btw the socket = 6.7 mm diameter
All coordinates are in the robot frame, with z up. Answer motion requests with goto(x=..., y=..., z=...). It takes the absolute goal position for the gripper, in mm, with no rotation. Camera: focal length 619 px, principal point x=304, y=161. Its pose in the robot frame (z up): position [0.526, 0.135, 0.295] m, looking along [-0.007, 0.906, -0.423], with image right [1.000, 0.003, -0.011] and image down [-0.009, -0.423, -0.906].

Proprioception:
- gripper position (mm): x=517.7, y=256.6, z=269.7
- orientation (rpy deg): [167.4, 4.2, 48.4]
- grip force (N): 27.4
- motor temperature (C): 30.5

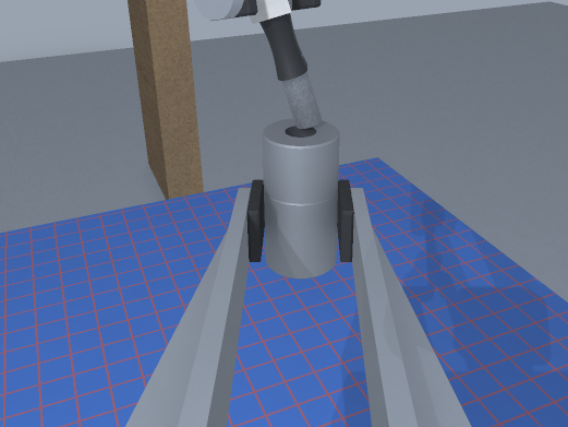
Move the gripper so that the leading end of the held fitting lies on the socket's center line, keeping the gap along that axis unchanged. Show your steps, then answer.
Now at x=517.7, y=256.6, z=269.7
Move by x=-1.8, y=-2.5, z=0.0
x: 517.7 - 1.8 = 515.9
y: 256.6 - 2.5 = 254.1
z: 269.7 + 0.0 = 269.7
=> goto(x=515.9, y=254.1, z=269.7)
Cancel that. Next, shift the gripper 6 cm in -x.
goto(x=457.7, y=256.6, z=269.7)
